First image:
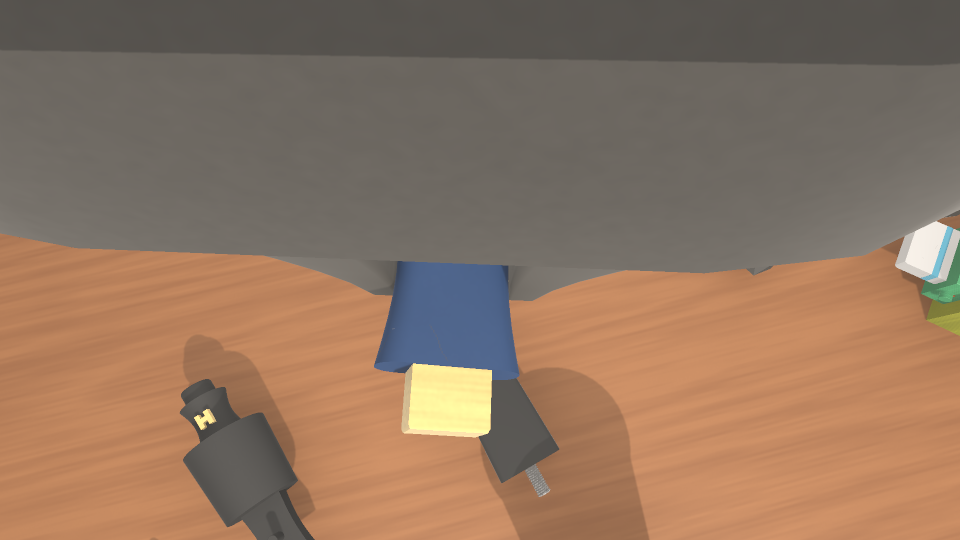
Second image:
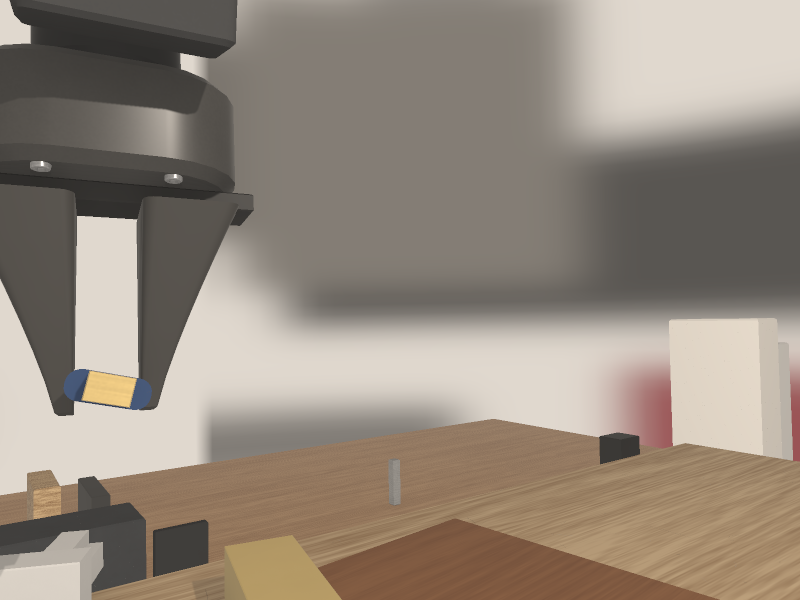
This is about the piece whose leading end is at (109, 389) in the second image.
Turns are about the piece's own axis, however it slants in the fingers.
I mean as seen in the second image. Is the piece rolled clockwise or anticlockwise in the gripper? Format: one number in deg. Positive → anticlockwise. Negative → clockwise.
-13
